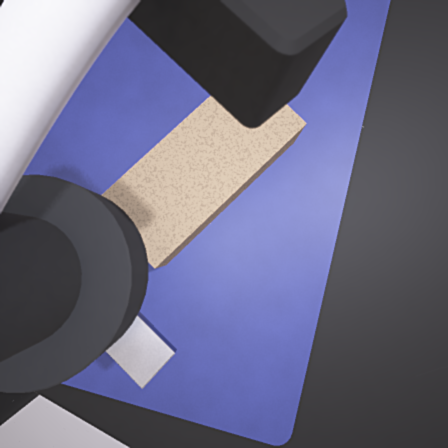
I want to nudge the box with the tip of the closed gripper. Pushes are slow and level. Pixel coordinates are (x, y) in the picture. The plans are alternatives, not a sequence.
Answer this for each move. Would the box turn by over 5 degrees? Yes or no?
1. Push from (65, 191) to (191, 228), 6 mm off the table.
Yes
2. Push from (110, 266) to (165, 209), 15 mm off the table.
No
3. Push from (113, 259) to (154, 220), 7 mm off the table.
No
